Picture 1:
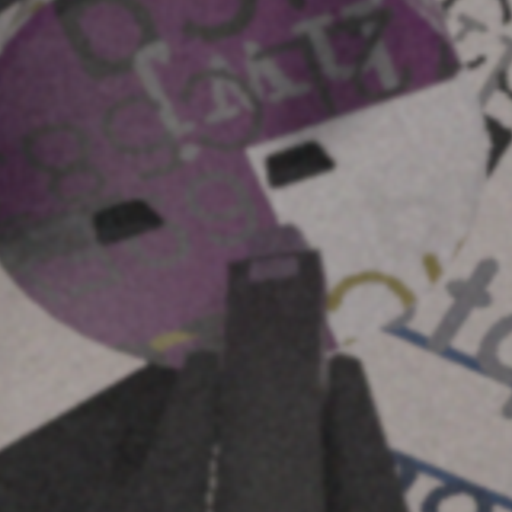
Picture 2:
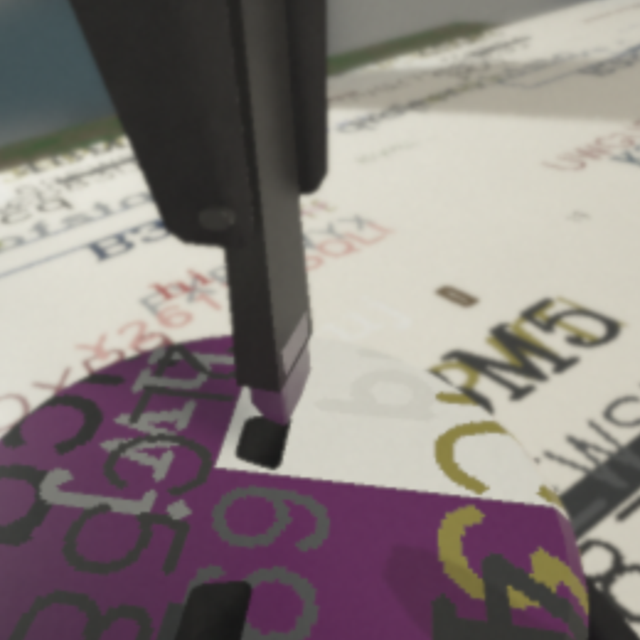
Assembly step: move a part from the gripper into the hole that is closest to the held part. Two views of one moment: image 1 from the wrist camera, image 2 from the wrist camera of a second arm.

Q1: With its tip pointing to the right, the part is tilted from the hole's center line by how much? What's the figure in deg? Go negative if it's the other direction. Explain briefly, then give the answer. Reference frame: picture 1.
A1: Tip at (278, 235)
20 mm back along its center line: (274, 408)
If it were straight, that would be at (286, 419)
The difference has a component of 11.2 px to the left
At about 13.35 px/mm, that's 11.2 / 13.35 = 0.8 mm
Its rear end leans asin(0.8 / 20) = 2° that way, so its tip points to the right
=> +2

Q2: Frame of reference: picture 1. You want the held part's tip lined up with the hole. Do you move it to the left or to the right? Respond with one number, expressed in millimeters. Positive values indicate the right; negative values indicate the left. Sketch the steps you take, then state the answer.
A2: Tip at (278, 235), hole at (297, 163)
Gap along the axis ≈ 6.6 mm
Pushed straight in, it lands at (277, 190)
Its miss has a component of 21.5 px to the left
Scale that way ≈ 9.92 px/mm
Offset = 21.5 / 9.92 = 2.2 mm
=> +2.2

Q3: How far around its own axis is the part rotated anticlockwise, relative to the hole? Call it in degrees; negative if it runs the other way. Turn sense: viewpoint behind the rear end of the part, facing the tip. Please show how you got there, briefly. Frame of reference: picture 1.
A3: Across its tip, its midline runs from (255, 238) to (301, 231)
Matched to the hole, that would run from (257, 241) to (300, 228)
So it's rolled about 10° clockwise
=> -10

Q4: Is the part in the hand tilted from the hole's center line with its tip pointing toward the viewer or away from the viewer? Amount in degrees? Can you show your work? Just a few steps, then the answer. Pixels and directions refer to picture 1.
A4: Tip at (278, 235)
20 mm back along its center line: (274, 408)
If it were straight, that would be at (286, 419)
The difference has a component of 10.4 px toward the viewer
At about 9.52 px/mm, that's 10.4 / 9.52 = 1.1 mm
Its rear end leans asin(1.1 / 20) = 3° that way, so its tip points away from the viewer
=> away, 3 degrees

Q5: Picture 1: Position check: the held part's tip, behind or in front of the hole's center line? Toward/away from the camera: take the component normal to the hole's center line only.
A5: behind
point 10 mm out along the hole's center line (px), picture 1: (302, 232)
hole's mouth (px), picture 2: (263, 439)
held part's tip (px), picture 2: (281, 405)
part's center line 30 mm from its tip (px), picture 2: (246, 57)
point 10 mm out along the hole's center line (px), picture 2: (260, 349)
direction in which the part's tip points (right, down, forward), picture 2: [0.08, 0.92, 0.39]
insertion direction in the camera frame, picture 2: [0.01, 0.92, 0.38]
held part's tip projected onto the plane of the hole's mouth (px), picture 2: (282, 465)
